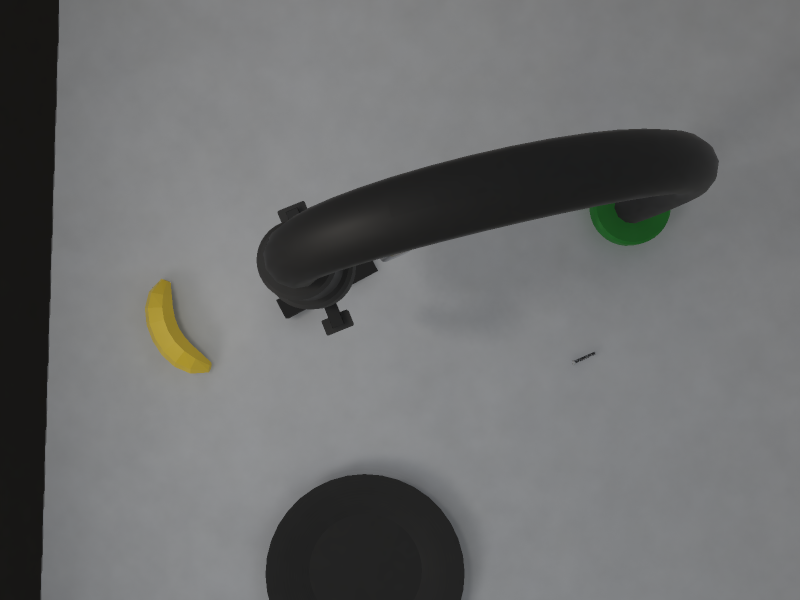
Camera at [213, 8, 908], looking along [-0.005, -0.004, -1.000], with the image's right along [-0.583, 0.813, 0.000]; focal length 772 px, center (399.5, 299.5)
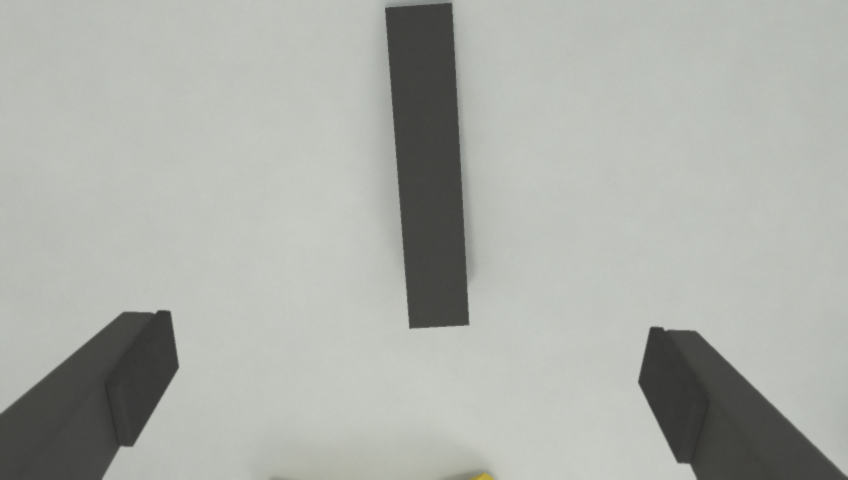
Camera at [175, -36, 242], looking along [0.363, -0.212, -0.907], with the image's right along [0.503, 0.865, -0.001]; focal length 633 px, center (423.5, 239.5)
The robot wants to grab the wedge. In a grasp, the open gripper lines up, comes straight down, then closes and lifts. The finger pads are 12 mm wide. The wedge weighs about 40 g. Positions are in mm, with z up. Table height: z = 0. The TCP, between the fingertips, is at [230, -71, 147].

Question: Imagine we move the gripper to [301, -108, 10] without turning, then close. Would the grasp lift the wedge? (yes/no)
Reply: no
